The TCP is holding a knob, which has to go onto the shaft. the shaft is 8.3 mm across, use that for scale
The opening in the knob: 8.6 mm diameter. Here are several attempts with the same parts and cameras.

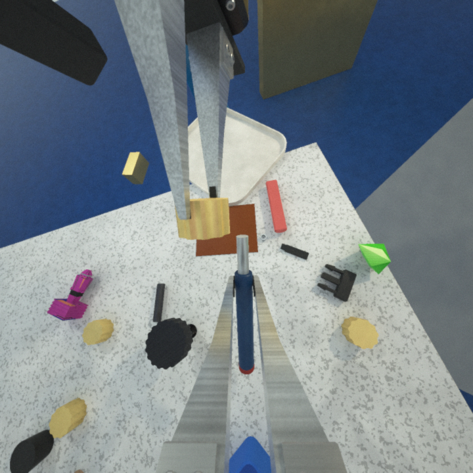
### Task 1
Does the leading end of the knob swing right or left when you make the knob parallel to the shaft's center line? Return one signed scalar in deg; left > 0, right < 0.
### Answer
0

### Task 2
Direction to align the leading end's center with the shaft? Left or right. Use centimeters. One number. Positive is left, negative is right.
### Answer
-2.46

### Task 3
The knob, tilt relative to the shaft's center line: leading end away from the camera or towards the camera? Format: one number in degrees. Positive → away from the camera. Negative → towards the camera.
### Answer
0

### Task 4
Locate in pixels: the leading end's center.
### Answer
(204, 232)

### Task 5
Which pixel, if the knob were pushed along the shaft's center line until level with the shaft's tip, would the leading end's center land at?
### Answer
(205, 241)

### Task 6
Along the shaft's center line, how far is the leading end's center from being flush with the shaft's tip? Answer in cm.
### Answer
0.55 cm

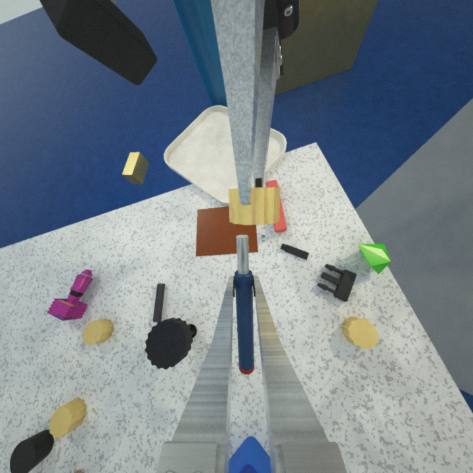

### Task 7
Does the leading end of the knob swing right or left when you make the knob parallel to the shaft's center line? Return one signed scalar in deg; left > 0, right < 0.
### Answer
-1

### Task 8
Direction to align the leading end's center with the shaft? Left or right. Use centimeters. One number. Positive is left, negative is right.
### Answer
0.83

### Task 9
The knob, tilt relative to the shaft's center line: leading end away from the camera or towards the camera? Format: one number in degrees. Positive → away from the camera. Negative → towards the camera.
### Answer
-2

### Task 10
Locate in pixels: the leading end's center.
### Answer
(254, 221)

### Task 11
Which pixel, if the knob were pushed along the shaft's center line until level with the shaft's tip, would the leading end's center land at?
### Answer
(254, 236)

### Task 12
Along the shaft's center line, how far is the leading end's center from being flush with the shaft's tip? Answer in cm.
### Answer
1.06 cm

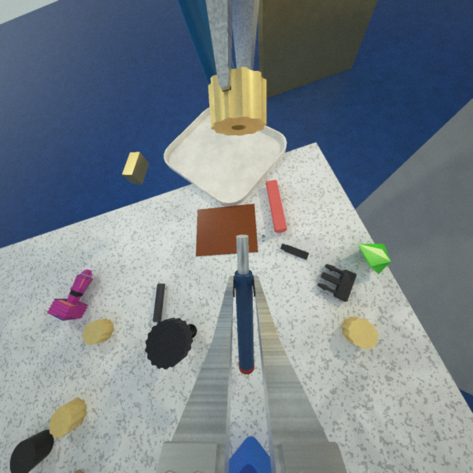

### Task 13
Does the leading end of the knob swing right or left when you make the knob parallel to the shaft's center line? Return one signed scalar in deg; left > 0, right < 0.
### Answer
0

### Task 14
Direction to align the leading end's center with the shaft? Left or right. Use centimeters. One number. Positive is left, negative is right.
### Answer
0.00

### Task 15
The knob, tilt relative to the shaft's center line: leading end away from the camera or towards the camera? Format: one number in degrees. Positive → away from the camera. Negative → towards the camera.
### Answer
0

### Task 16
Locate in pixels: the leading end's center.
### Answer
(238, 127)

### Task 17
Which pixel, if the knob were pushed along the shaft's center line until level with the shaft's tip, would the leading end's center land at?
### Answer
(242, 236)

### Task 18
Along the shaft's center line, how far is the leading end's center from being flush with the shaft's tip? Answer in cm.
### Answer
6.72 cm
